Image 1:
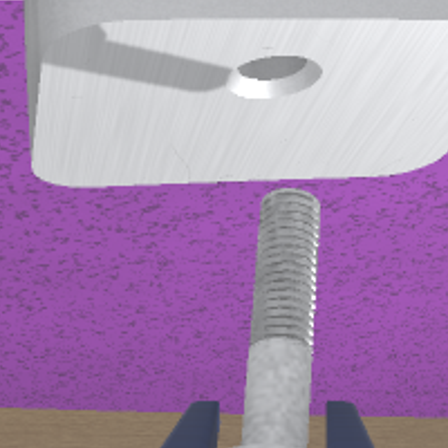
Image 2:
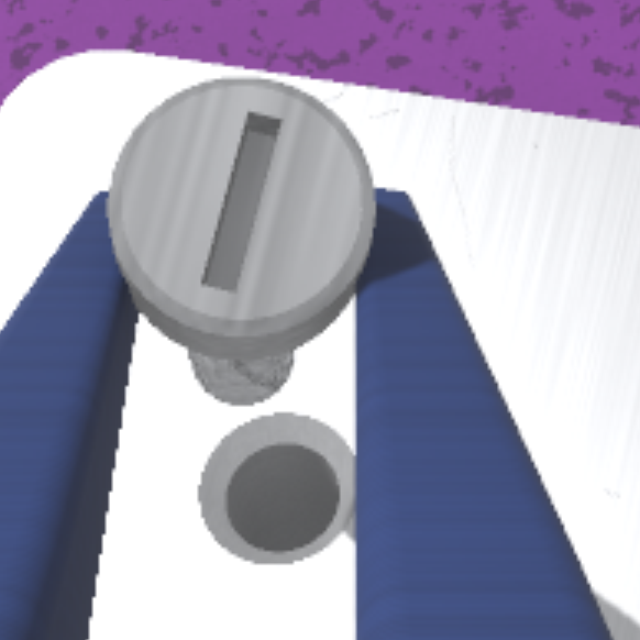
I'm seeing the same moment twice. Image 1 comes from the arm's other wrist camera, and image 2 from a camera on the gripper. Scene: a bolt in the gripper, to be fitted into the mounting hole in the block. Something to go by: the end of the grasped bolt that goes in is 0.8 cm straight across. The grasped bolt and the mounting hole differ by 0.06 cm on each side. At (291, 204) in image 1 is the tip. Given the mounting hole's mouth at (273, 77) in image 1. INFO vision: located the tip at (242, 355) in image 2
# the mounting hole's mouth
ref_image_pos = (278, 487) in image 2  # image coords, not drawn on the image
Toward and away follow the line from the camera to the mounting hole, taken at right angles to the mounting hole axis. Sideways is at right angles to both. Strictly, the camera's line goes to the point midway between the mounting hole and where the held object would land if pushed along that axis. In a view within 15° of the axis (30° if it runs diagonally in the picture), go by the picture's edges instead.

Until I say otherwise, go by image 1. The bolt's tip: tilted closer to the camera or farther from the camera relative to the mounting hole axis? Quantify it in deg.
Farther, 16°

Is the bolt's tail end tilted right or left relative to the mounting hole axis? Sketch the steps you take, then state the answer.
Tip at (291, 204)
30 mm back along its center line: (276, 411)
If it were straight, that would be at (320, 429)
The difference has a component of 40.6 px left
At about 8.2 px/mm, that's 40.6 / 8.2 = 5.0 mm
Its tail end leans asin(5.0 / 30) = 10° that way, so its tip points right
Final answer: Left

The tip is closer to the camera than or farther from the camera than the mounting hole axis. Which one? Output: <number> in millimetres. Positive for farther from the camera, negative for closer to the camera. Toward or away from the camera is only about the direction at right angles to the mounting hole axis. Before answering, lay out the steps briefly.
Image 1: tip at (291, 204), mounting hole at (273, 77)
Image 2: tip at (242, 355), mounting hole at (278, 487)
Let g be the gap along the axis, d the offset away from image 1's camera, and s the offset to the right in image 1
s ≈ 0.1 mm
In image 1 it looks 16.7 mm out along the axis: 0.91 g + 0.42 d = 16.7
In image 2 it looks 10.0 mm out along the axis: 0.43 g + 0.85 d + 0.31 s = 10.0
Solving: g = 16.9 mm, d = 3.2 mm
Final answer: 3.2
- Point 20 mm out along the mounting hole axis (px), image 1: (292, 218)
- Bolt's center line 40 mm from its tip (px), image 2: (242, 225)
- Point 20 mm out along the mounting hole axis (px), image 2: (235, 376)
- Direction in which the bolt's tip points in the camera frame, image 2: [-0.04, 0.32, 0.94]
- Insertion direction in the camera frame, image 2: [0.13, 0.56, 0.82]
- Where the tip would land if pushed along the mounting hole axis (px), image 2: (278, 450)
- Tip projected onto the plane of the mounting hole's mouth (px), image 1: (275, 87)

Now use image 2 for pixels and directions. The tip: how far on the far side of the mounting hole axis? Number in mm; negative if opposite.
3.1

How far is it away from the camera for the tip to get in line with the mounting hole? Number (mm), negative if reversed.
-3.1
